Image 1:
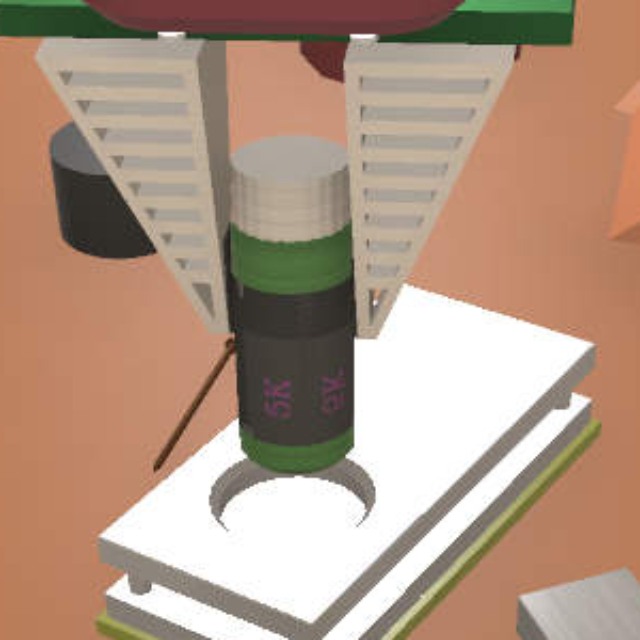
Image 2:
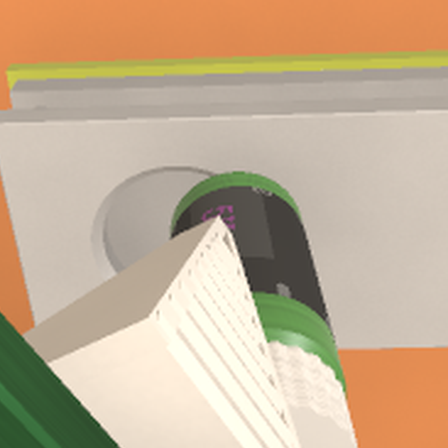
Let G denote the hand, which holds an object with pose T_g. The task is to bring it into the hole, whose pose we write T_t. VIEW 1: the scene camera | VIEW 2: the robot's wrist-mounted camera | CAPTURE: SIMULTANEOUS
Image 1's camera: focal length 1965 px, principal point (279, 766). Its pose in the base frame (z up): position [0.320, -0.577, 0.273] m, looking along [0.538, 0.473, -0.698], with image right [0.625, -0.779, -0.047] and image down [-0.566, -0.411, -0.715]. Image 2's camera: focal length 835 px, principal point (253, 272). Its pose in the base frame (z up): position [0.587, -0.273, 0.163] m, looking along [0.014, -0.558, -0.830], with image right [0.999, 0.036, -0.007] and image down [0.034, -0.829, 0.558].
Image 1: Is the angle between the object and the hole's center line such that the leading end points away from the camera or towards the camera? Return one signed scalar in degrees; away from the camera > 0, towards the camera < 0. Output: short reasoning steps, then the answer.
Leading end at (297, 449)
50 mm back along its center line: (292, 227)
If it were straight, that would be at (287, 238)
The difference has a component of 11.6 px away from the camera
At about 2.56 px/mm, that's 11.6 / 2.56 = 4.5 mm
Its tail end leans asin(4.5 / 50) = 5° that way, so its leading end points towards the camera
=> -5
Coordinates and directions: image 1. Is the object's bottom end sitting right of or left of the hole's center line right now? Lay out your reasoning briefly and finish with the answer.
Leading end at (297, 449), hole at (292, 496)
Gap along the axis ≈ 2.9 mm
Pushed straight in, it lands at (298, 460)
Its miss has a component of 7.5 px right
Scale that way ≈ 4.71 px/mm
Offset = 7.5 / 4.71 = 1.6 mm
=> right
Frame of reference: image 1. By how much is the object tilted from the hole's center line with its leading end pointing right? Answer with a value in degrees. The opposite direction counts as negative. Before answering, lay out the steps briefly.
Leading end at (297, 449)
50 mm back along its center line: (292, 227)
If it were straight, that would be at (287, 238)
The difference has a component of 5.4 px right
At about 5.09 px/mm, that's 5.4 / 5.09 = 1.1 mm
Its tail end leans asin(1.1 / 50) = 1° that way, so its leading end points left
=> -1
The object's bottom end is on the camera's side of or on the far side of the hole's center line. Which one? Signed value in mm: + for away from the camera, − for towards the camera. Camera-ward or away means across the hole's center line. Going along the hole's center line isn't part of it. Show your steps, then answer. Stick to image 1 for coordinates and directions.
Image 1: leading end at (297, 449), hole at (292, 496)
Image 2: leading end at (236, 227), hole at (181, 247)
Let g be the gap along the axis, d the offset away from image 1's camera, and s the offset to the right in image 1
s ≈ 1.6 mm
In image 1 it looks 9.8 mm out along the axis: 0.8 g + 0.59 d = 9.8
In image 2 it looks -5.3 mm out along the axis: 0.54 g - 0.63 d + 0.56 s = -5.3
Solving: g = 3.1 mm, d = 12.5 mm
=> 12.5
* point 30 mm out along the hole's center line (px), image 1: (286, 374)
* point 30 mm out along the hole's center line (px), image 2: (167, 344)
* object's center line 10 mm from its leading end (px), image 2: (239, 253)
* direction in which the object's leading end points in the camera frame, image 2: [-0.08, -0.52, 0.85]
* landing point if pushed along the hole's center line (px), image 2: (236, 219)
